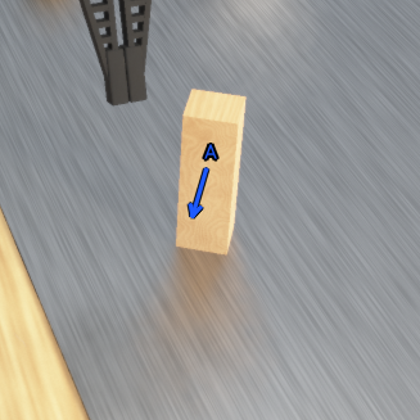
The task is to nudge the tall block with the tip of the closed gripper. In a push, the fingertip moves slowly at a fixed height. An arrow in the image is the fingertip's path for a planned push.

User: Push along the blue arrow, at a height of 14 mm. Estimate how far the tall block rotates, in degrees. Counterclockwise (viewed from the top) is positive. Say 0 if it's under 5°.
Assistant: 38
